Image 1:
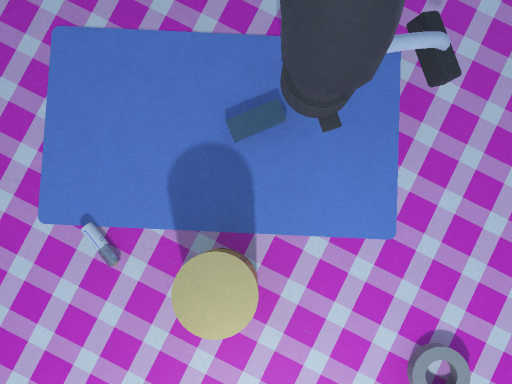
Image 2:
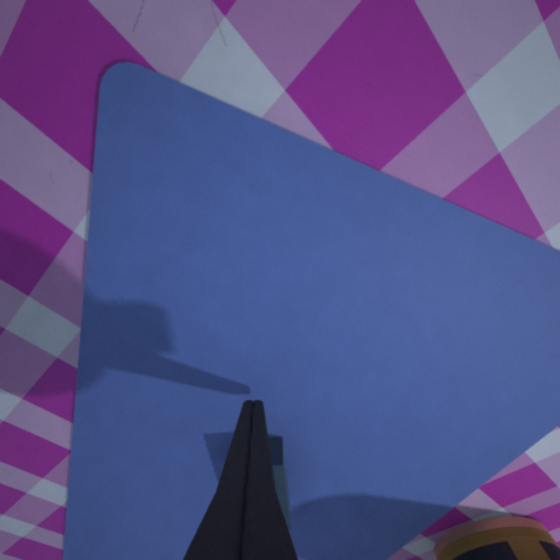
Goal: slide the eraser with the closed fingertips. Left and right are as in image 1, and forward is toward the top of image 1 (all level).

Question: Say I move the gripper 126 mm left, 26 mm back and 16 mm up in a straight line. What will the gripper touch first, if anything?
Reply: The eraser
